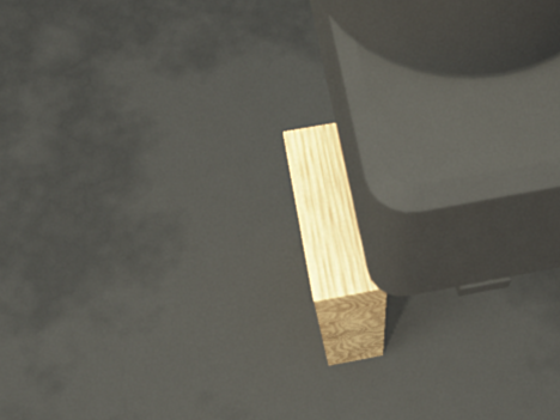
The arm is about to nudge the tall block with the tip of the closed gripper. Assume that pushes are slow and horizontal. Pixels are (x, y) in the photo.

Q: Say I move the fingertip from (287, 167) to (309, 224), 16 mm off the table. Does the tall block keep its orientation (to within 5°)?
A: Yes.
